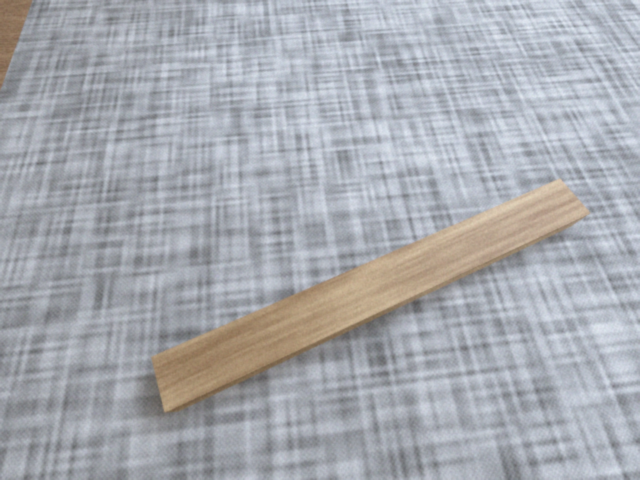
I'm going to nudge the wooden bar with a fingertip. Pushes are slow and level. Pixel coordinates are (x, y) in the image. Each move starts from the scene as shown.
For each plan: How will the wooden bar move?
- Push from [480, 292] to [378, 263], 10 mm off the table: It slides, and turns counterclockwise by about 10° (seen from above).
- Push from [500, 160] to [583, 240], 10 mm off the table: It slides, and turns clockwise by about 15° (seen from above).
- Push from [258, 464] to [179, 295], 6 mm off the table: It slides, and turns clockwise by about 20° (seen from above).
